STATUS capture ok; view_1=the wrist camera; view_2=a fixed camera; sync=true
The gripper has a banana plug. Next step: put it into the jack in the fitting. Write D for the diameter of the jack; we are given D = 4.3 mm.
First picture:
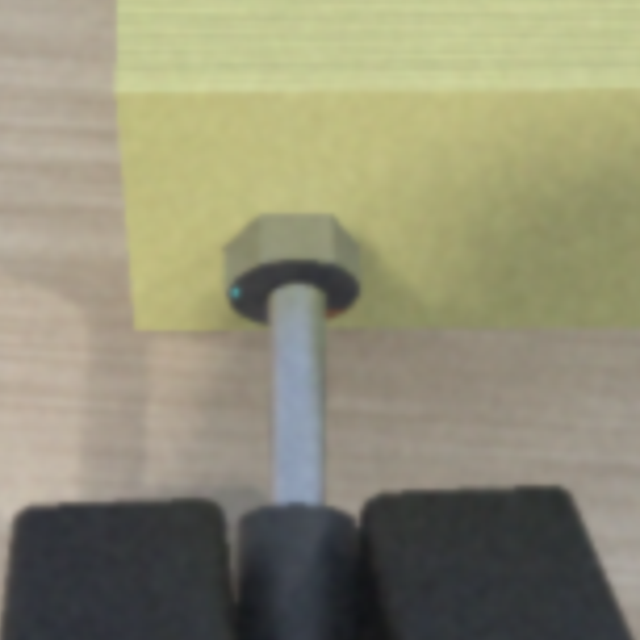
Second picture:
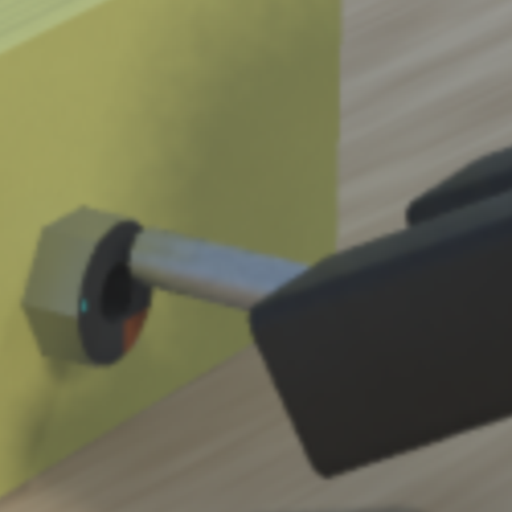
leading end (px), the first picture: (297,292)
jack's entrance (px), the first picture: (293,294)
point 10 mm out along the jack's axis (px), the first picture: (298,414)
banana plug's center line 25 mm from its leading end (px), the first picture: (297,627)
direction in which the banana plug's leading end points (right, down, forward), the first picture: [0.04, -0.91, 0.42]
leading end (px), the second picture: (138,253)
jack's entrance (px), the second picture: (116,293)
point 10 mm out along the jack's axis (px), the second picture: (246,323)
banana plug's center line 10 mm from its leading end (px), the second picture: (266,285)
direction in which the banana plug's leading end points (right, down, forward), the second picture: [-0.90, -0.25, 0.36]
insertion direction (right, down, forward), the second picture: [-0.92, -0.23, 0.32]
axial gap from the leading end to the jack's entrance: 1.7 mm
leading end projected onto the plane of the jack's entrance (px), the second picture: (116,248)
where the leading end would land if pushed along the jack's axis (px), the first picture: (296,272)
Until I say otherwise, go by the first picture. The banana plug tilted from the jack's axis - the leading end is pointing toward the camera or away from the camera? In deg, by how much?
0°
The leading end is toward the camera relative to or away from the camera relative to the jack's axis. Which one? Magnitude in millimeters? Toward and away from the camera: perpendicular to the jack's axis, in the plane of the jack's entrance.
toward, 3.2 mm
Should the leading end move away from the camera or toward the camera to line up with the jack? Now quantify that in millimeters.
away, 3.2 mm
